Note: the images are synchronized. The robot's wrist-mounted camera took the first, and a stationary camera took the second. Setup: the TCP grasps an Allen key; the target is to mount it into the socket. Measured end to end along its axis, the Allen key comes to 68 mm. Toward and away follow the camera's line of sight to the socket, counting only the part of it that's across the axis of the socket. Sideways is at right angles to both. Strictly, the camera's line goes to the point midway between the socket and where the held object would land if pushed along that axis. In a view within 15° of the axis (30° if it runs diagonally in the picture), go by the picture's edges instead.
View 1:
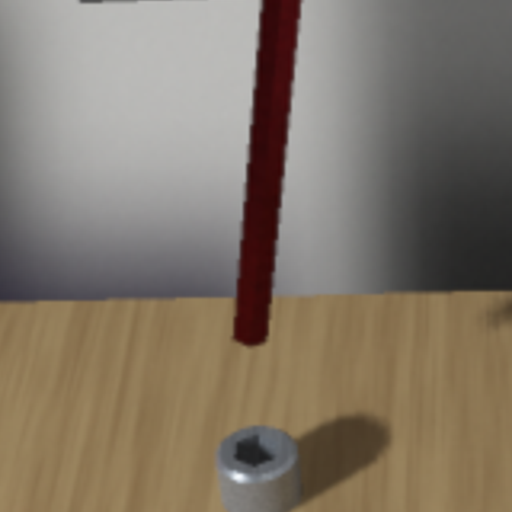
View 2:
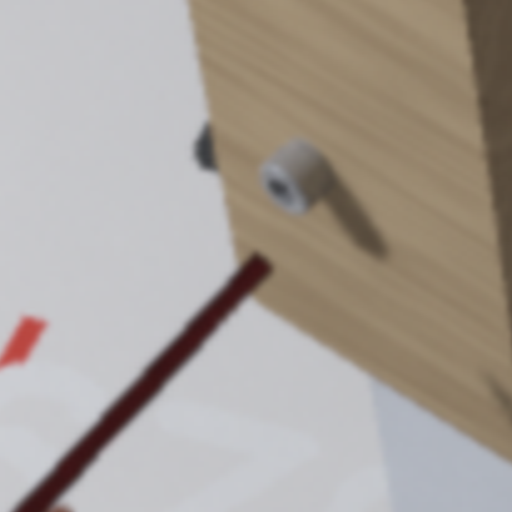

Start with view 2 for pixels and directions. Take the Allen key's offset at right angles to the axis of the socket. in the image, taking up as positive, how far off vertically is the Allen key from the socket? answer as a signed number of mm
-4 mm

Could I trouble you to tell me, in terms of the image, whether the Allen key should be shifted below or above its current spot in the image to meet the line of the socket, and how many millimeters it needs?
Above, 4 mm

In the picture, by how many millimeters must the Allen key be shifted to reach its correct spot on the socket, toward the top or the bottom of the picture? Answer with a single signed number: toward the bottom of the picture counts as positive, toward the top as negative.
-4 mm

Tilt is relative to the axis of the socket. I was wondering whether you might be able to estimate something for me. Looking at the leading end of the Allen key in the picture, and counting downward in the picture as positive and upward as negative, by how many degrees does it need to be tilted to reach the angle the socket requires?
+3°

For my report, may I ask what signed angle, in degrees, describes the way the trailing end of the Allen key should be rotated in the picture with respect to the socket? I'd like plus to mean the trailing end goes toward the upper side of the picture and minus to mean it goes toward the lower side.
+3°

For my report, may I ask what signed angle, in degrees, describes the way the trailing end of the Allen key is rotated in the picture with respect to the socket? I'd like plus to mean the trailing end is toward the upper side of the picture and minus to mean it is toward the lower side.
-3°

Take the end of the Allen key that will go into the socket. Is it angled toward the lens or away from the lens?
Toward the lens

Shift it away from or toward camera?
Away
